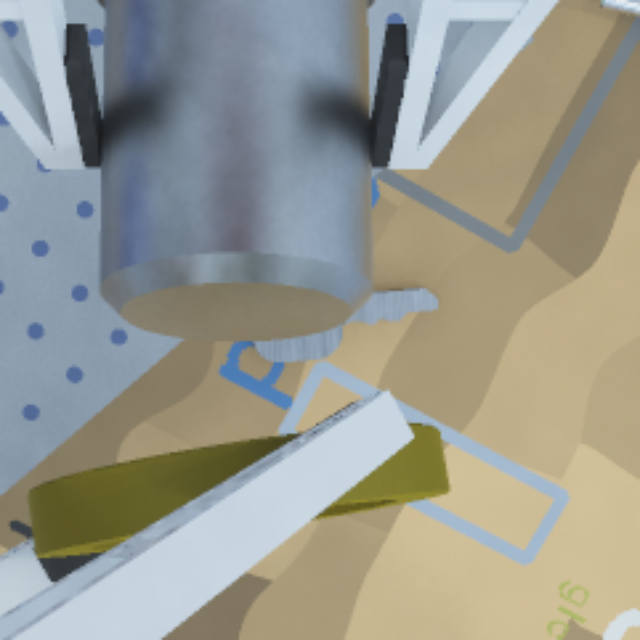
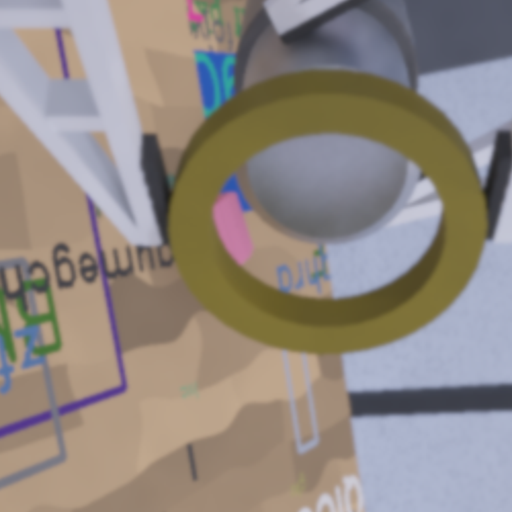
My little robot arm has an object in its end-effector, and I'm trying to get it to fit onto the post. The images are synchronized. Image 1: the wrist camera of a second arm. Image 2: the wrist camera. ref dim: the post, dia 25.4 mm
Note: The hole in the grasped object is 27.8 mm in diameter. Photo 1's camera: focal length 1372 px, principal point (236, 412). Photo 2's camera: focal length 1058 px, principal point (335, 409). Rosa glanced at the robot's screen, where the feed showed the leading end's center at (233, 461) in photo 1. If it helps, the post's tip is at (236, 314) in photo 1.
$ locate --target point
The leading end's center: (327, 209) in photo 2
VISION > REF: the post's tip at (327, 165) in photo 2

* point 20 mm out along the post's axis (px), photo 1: (236, 529)
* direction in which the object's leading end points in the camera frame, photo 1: [-0.16, -0.98, 0.12]
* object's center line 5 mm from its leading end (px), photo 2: (328, 234)
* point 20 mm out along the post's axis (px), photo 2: (329, 234)
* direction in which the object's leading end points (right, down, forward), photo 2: [-0.02, -0.72, 0.70]
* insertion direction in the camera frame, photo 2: [-0.01, -0.59, 0.81]
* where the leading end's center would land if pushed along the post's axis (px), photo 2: (326, 164)
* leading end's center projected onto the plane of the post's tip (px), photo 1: (233, 314)

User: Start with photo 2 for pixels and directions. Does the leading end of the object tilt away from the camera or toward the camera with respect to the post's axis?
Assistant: toward
